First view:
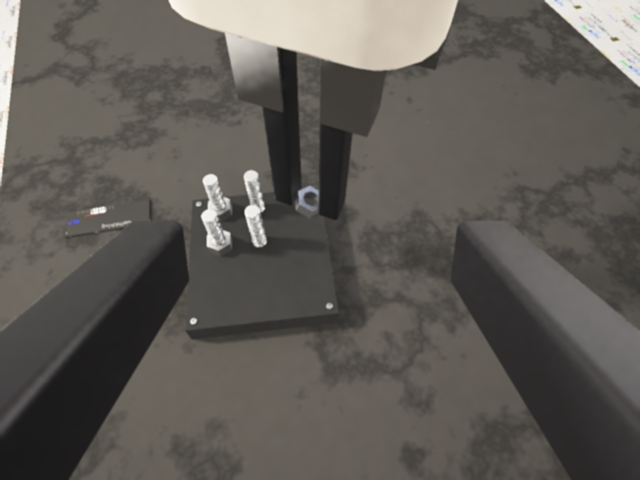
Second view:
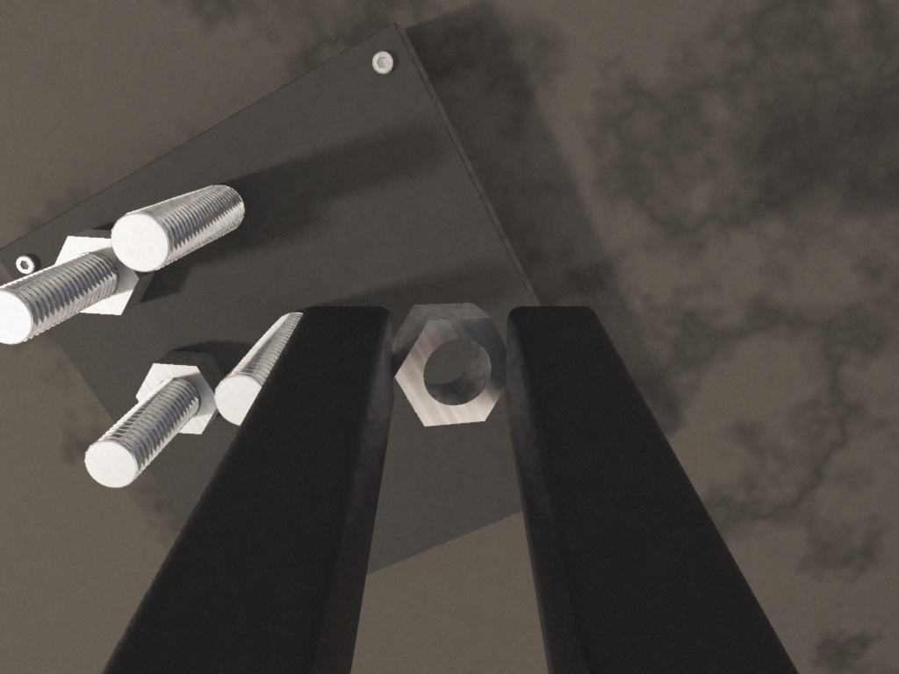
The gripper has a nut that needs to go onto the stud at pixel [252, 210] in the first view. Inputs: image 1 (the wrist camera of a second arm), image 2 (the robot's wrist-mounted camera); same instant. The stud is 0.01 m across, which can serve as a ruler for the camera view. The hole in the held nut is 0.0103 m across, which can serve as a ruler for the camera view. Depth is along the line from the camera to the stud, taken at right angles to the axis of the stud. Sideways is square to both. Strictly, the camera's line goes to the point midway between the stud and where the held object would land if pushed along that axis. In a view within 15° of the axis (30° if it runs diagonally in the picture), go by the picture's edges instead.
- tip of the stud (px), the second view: (241, 401)
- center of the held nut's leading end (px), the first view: (307, 205)
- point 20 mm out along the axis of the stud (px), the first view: (247, 191)
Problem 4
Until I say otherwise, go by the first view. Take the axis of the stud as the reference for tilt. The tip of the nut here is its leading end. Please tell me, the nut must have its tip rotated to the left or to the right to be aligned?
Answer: To the right.
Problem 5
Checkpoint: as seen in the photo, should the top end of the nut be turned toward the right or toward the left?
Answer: left
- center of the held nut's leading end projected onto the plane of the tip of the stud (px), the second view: (443, 339)
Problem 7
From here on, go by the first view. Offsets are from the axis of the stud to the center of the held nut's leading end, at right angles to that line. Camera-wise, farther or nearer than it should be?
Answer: Nearer
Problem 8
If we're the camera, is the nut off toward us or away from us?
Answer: toward us
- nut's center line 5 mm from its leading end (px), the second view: (450, 364)
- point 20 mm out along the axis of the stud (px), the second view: (196, 457)
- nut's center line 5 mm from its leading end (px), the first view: (309, 201)
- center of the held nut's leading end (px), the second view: (440, 353)
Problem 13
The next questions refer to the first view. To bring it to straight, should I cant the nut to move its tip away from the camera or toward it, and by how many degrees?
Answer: Tip toward the camera, 11°
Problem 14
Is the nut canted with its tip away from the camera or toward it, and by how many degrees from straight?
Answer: Tip away from the camera, 11°
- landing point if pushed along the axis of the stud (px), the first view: (307, 211)
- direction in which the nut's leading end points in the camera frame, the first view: [-0.31, 0.41, 0.86]
